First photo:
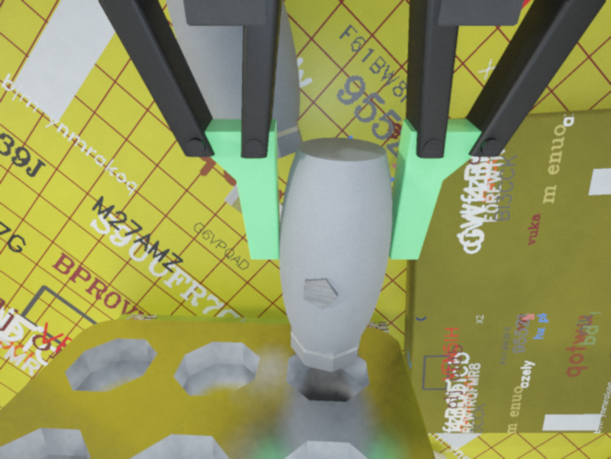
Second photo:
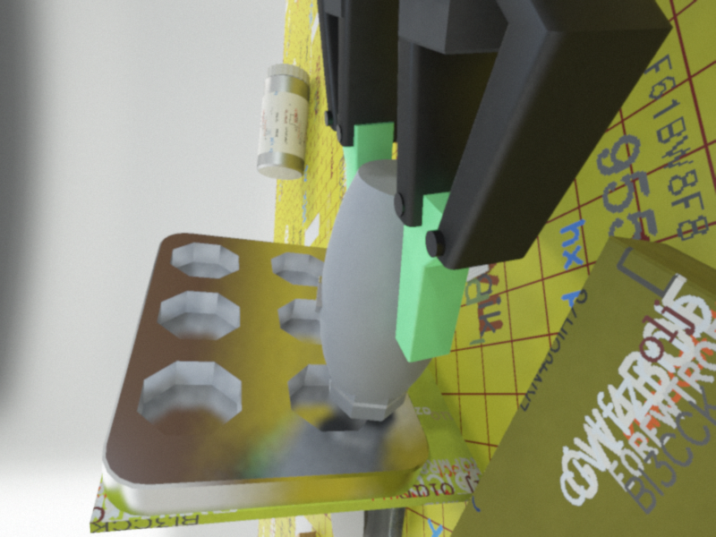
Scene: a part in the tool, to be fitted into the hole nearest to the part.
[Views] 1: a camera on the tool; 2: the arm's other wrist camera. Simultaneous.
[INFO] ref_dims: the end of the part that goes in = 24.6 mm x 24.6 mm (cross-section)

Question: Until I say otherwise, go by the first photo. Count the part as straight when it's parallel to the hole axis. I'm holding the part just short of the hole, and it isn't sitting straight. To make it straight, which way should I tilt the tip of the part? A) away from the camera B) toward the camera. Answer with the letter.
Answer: B

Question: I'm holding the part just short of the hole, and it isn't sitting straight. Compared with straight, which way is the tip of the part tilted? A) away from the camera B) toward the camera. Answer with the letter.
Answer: A

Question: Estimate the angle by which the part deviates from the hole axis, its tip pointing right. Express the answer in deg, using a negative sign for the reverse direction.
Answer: -2

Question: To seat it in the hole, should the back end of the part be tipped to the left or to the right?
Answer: left

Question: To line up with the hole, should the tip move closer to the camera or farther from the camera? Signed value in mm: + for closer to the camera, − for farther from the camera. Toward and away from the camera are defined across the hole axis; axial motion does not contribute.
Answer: 11.5
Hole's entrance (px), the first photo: (327, 370)
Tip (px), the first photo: (325, 346)
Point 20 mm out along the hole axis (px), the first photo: (328, 322)
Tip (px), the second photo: (365, 390)
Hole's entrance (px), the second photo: (331, 395)
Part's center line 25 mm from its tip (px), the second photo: (378, 335)
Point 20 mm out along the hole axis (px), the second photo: (346, 349)
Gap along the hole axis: 1.7 mm
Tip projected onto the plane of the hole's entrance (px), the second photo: (364, 394)
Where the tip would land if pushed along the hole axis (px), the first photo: (325, 350)
